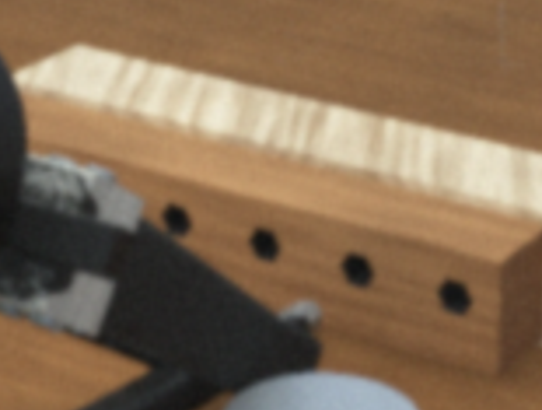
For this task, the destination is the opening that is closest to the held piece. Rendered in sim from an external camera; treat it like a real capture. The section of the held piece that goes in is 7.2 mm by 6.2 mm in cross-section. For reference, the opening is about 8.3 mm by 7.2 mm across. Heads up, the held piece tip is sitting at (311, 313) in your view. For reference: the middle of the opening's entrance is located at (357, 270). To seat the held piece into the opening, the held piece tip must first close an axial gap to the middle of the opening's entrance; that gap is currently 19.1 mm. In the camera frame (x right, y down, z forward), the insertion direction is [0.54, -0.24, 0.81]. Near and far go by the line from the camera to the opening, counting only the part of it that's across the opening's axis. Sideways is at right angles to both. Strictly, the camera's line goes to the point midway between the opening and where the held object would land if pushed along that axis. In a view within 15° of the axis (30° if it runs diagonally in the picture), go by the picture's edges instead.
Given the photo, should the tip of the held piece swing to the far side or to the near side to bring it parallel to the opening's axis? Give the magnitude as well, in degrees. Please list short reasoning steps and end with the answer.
Tip at (311, 313)
50 mm back along its center line: (156, 399)
If it were straight, that would be at (176, 407)
The difference has a component of 13.6 px to the far side
At about 3.63 px/mm, that's 13.6 / 3.63 = 3.7 mm
Its tail end leans asin(3.7 / 50) = 4° that way, so its tip points to the near side
Answer: 4° to the far side

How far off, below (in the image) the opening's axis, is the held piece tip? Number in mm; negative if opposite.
2.0

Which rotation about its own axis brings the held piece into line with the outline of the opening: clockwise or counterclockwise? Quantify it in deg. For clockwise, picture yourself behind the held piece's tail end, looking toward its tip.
Hard to tell from this view: somewhere between 33° clockwise and 0°. A closer look or another angle would help.

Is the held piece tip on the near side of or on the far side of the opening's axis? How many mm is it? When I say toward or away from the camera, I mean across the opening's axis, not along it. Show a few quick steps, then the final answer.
Tip at (311, 313), opening at (357, 270)
Gap along the axis ≈ 19.1 mm
Pushed straight in, it lands at (356, 281)
Its miss has a component of 6.9 px to the far side
Scale that way ≈ 3.51 px/mm
Offset = 6.9 / 3.51 = 2.0 mm
Answer: 2.0 mm to the far side

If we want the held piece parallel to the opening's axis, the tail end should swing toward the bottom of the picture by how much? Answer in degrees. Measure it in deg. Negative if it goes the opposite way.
4

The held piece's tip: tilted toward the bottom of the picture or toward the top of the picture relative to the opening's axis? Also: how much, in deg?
4° down
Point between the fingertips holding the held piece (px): (240, 357)
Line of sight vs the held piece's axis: 45°
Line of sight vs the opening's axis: 39°
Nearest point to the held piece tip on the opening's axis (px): (311, 302)
